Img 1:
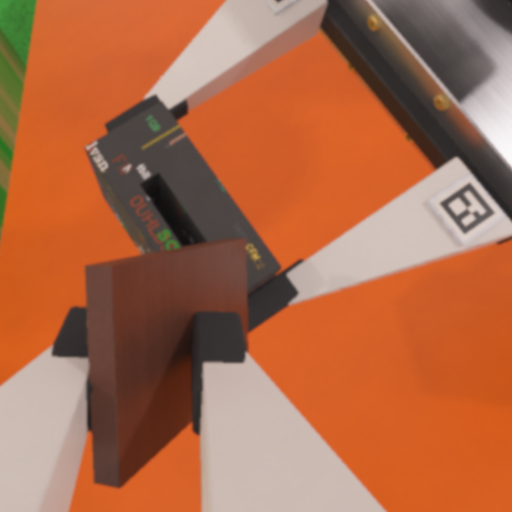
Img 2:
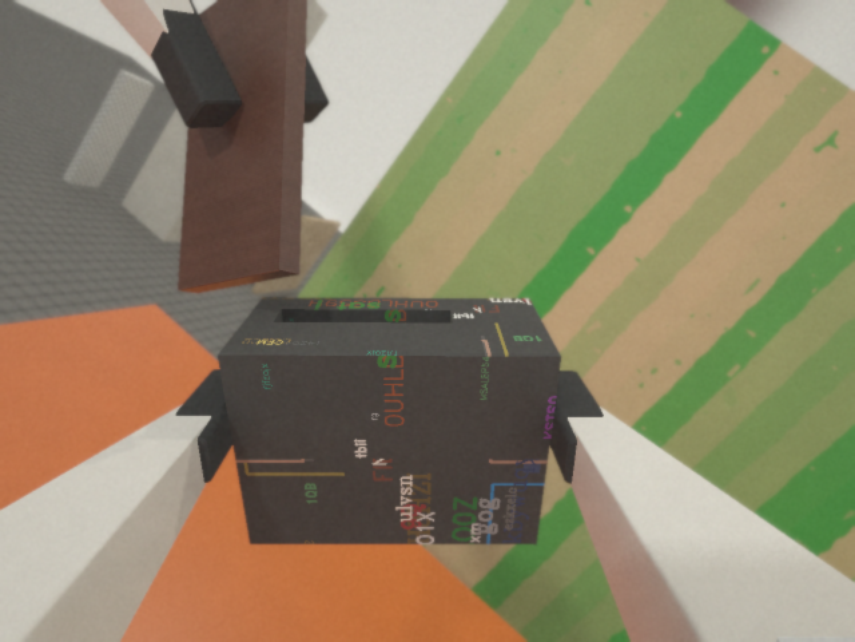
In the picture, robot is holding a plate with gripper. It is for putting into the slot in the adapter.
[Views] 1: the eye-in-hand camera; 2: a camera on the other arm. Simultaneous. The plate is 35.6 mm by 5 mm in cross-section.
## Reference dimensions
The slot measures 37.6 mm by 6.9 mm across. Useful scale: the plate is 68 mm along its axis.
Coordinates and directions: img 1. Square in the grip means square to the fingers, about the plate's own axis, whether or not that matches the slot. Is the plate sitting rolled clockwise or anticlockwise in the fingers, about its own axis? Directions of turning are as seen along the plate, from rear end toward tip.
Anticlockwise
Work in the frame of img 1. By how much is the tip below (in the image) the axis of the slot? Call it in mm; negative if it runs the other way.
+23.0
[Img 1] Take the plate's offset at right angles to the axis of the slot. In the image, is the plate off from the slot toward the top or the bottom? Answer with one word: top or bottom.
bottom
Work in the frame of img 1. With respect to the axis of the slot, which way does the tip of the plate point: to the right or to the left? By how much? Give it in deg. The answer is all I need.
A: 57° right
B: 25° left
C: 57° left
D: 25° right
D
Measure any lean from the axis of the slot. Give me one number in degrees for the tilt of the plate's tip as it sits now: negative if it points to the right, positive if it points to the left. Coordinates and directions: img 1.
-25°
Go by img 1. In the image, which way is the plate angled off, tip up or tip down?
Tip up
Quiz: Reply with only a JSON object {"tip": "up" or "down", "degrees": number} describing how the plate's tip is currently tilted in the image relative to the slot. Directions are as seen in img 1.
{"tip": "up", "degrees": 17}
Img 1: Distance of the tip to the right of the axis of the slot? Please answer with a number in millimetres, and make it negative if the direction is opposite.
+14.8
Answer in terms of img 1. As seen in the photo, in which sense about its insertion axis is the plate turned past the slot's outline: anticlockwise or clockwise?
clockwise
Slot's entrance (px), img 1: (184, 228)
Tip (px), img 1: (238, 303)
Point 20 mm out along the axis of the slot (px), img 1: (185, 207)
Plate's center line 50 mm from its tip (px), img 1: (154, 349)
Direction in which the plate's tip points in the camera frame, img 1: [0.40, -0.08, 0.91]
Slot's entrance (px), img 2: (364, 315)
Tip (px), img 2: (233, 283)
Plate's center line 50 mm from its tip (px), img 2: (243, 64)
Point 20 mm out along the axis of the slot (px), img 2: (360, 224)
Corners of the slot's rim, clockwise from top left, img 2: (281, 309), (450, 310), (452, 322), (273, 322)
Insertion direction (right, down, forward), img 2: [-0.01, 0.92, 0.39]
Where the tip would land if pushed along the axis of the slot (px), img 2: (238, 314)
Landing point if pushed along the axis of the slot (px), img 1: (236, 307)
